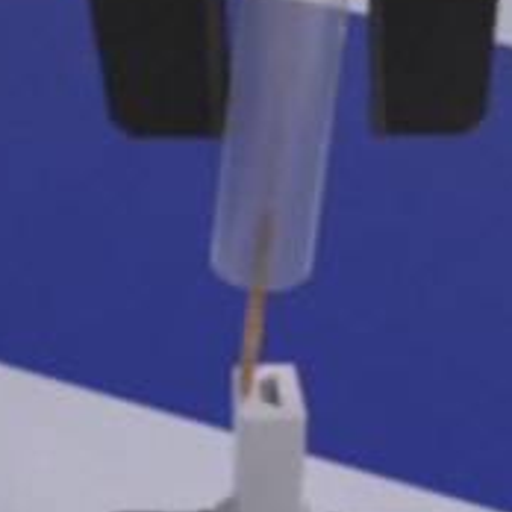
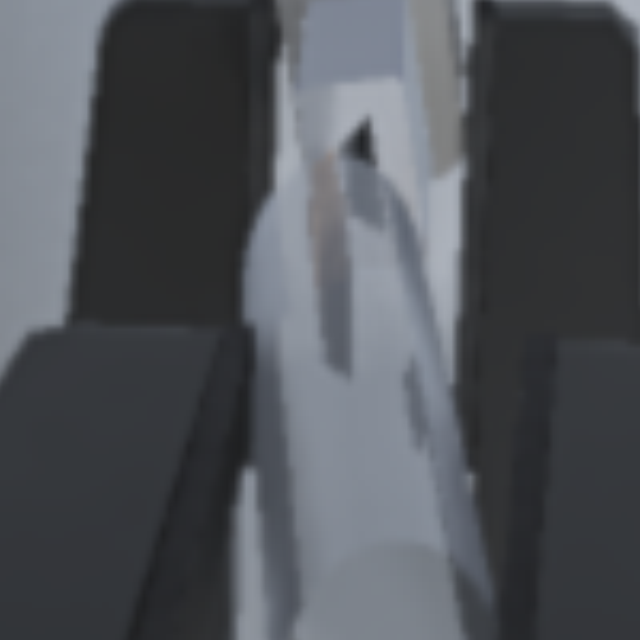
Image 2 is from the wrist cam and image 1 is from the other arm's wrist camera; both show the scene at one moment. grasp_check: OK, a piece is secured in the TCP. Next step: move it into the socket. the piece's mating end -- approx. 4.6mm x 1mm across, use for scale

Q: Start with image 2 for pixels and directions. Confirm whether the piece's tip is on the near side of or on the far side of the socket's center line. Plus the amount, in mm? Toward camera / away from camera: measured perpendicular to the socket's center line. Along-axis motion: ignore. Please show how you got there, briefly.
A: Image 2: tip at (320, 199), socket at (361, 178)
Image 1: tip at (246, 384), socket at (269, 391)
Let g be the gap along the axis, d the offset away from image 2's camera, and s the offset to the right in image 2
s ≈ -1.6 mm
In image 2 it looks 1.0 mm out along the axis: 0.4 g + 0.92 d + 0.01 s = 1.0
In image 1 it looks 0.5 mm out along the axis: 0.89 g - 0.45 d - 0.06 s = 0.5
Solving: g = 0.8 mm, d = 0.7 mm
Answer: Far side, 0.7 mm

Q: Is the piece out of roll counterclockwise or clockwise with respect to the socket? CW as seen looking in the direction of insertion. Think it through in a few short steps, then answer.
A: Across its tip, its midline runs from (308, 199) to (333, 198)
Matched to the socket, that would run from (308, 201) to (333, 197)
So it's rolled about 9° clockwise
Answer: Clockwise

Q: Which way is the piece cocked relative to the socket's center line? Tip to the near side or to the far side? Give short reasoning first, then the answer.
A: If it were straight, the piece would be seen about 24° from end-on
It's seen about 23° from end-on
Its rear end leans 24 - 23 = 1° to the near side, so its tip points to the far side
Answer: Far side
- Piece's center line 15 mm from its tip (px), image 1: (270, 188)
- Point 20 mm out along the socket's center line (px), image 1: (274, 128)
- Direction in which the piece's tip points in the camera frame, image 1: [-0.15, 0.92, 0.35]
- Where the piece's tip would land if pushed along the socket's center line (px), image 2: (321, 191)
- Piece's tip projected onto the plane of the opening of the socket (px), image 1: (245, 394)
